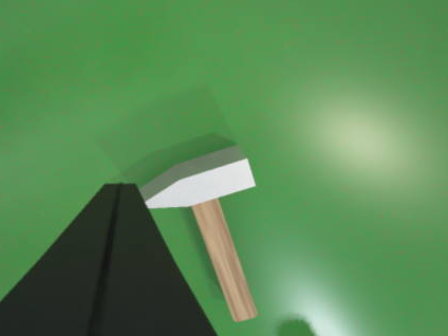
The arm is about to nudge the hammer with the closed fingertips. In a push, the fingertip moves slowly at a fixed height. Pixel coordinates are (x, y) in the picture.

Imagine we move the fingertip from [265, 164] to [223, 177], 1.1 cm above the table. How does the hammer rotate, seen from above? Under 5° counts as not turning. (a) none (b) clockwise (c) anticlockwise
a

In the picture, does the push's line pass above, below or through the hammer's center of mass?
Through it

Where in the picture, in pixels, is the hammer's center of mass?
[202, 185]

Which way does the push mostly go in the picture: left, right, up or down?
left
